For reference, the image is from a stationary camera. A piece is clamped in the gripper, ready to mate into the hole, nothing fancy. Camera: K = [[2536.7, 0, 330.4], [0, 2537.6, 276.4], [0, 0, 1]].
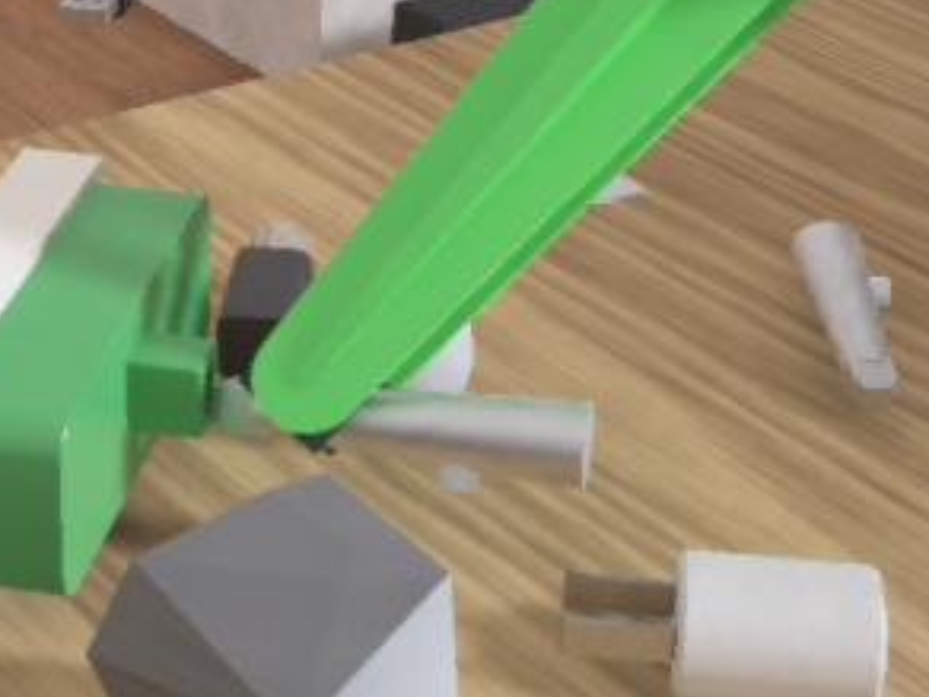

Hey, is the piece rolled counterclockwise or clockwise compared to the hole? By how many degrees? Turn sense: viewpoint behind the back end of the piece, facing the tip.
Unclear from this view: probably between 22.0° clockwise and 7.0° counterclockwise. I'd look again from closer, or from another side.
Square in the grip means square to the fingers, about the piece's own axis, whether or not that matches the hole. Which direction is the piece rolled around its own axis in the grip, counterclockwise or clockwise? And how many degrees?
Can't tell exactly from this view: probably between 10.0° counterclockwise and 40.0° counterclockwise. A closer look or another angle would help.
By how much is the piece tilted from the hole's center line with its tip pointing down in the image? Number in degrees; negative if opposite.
0.6
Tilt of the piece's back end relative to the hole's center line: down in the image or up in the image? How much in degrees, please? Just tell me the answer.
0.6° up
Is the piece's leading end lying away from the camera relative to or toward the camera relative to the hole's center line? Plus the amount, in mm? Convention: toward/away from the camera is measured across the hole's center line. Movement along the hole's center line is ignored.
Unclear from this view: somewhere between 2.0 mm toward and 9.0 mm away. I'd look again from closer, or from another side.
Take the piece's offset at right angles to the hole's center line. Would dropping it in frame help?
No
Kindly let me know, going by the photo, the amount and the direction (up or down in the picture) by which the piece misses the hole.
Down, 2.1 mm
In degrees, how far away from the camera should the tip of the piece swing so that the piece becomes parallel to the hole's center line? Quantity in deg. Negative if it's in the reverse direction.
-2.3
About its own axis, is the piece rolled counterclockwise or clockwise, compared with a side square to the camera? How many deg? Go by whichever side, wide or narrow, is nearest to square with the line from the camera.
Hard to tell from this view: probably between 2.0° clockwise and 28.0° counterclockwise. A closer look or another angle would help.
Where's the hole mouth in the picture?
(209, 389)
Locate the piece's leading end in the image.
(213, 402)
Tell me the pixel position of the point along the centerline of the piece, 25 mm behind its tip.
(357, 419)
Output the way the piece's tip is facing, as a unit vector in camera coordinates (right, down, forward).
[-0.97, -0.10, 0.21]
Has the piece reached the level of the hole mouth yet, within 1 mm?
yes
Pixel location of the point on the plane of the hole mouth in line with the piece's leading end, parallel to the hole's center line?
(210, 402)
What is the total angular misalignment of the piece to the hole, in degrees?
2.4
